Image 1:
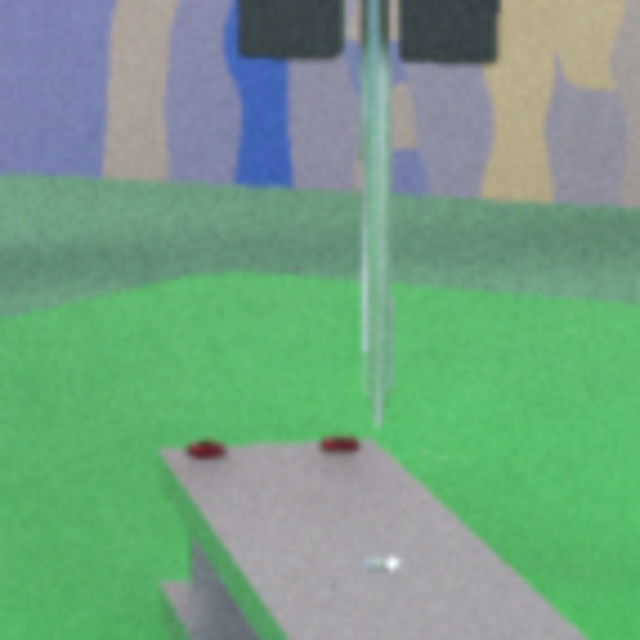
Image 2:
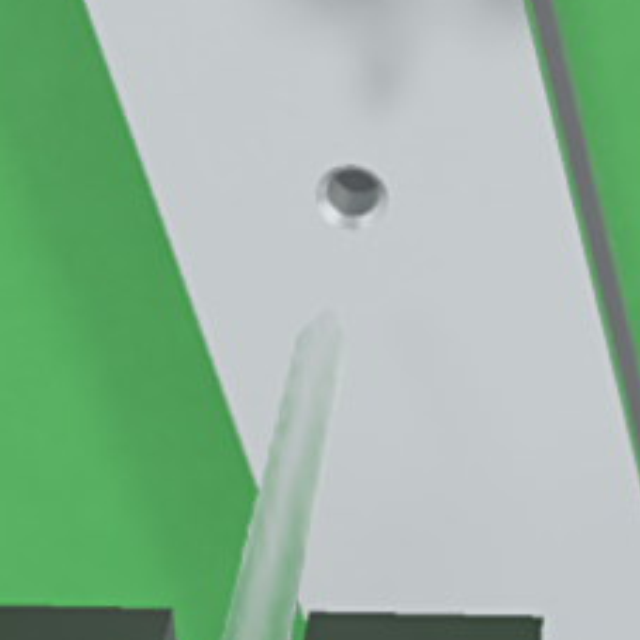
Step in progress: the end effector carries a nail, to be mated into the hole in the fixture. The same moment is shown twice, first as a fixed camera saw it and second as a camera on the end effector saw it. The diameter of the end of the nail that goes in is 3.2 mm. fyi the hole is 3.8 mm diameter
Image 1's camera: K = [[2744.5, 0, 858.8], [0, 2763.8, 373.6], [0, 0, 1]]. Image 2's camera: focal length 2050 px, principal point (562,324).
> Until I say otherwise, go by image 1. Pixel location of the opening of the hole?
(379,564)
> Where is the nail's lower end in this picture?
(379,425)
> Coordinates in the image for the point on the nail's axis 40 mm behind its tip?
(375,57)
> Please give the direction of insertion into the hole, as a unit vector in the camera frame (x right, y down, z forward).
[-0.03, 0.98, 0.17]
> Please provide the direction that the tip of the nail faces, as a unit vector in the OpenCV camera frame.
[-0.03, 0.98, 0.22]
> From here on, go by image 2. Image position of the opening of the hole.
(351,197)
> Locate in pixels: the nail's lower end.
(328,311)
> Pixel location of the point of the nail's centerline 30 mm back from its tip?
(268,583)
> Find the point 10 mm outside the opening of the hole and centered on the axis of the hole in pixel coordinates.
(336,266)
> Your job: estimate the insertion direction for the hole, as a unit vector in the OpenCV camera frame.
[0.01, -0.50, 0.86]
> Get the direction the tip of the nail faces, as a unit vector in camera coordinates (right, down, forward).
[0.00, -0.46, 0.89]
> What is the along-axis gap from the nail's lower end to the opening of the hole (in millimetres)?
15 mm
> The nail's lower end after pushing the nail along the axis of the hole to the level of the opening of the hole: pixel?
(353,200)
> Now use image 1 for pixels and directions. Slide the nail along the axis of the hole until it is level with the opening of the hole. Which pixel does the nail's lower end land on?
(378,563)
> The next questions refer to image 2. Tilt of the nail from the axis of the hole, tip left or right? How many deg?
left, 0.1 degrees
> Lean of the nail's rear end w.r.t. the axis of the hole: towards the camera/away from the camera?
towards
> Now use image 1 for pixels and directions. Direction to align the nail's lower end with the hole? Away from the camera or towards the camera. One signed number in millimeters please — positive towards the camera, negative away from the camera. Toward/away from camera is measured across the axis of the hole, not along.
0
